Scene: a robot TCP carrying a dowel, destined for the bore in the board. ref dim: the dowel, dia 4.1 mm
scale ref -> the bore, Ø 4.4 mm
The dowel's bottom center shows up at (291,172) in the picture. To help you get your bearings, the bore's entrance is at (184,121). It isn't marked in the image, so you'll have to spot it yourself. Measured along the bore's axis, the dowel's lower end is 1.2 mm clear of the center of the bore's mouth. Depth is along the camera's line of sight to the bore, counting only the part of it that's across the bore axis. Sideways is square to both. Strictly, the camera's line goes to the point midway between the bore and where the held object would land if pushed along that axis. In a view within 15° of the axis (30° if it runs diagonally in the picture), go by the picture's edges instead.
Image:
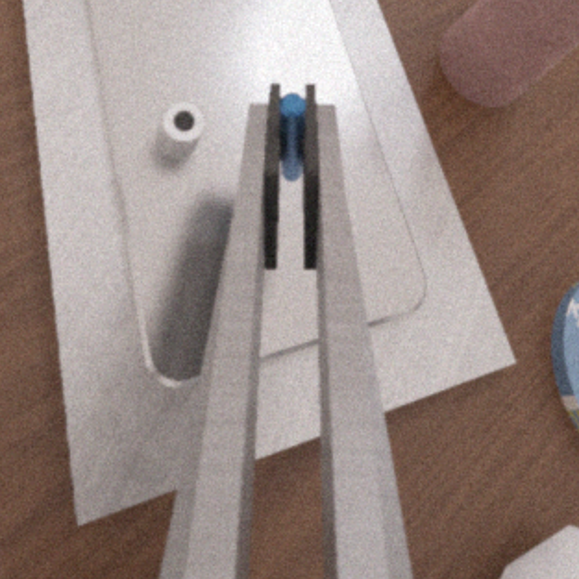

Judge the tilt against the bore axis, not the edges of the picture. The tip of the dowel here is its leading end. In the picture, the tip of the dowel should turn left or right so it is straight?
left

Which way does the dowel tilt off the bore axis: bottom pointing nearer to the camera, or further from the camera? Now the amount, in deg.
8.7° further

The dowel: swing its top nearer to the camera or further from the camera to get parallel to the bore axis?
further
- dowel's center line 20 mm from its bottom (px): (292,137)
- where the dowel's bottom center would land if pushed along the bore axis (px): (289,173)
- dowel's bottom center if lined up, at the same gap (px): (185,118)
